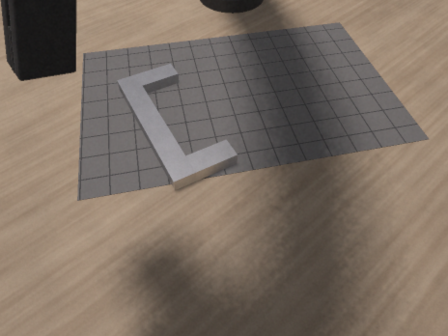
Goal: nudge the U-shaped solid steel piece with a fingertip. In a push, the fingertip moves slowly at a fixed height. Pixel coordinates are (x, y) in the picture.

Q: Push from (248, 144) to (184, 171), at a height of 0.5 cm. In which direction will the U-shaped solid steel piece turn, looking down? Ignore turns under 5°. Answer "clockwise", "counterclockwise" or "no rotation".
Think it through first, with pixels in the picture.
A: In the picture, it goes mostly left.
The center of mass is at (163, 122).
The push's line passes below the center of mass.
Pushing left, below the center of mass, turns it clockwise.
Answer: clockwise
